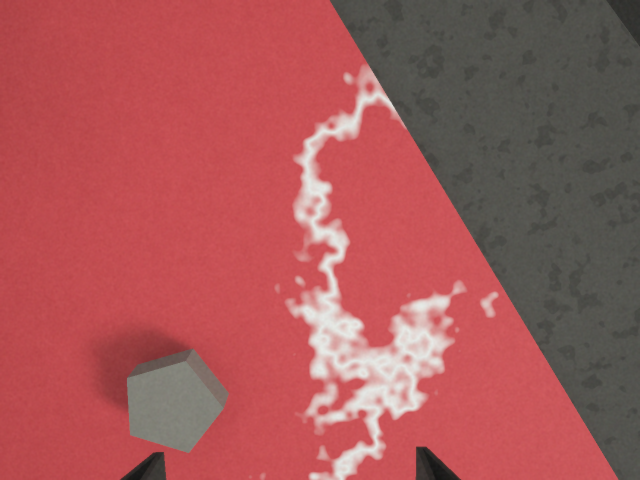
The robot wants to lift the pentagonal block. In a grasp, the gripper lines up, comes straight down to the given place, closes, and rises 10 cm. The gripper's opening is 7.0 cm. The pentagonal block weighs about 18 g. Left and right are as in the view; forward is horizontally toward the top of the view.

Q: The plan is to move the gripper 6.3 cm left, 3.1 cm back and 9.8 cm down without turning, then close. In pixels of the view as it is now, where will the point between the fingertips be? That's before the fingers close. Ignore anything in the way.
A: (169, 400)

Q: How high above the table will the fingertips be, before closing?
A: 0.5 cm

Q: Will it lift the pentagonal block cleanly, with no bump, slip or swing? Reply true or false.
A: true
